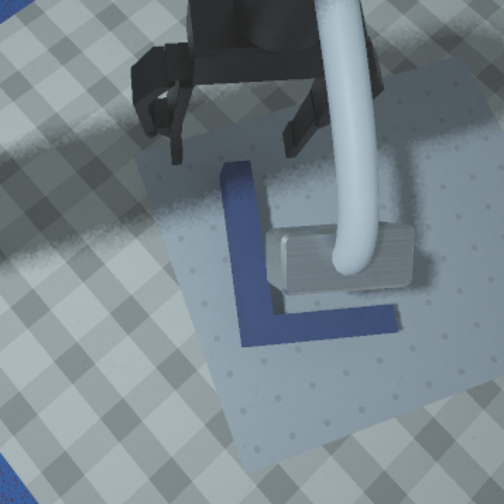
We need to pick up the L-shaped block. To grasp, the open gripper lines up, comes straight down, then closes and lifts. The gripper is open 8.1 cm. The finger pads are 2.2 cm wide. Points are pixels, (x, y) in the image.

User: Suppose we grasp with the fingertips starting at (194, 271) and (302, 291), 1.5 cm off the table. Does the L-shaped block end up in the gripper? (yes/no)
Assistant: yes
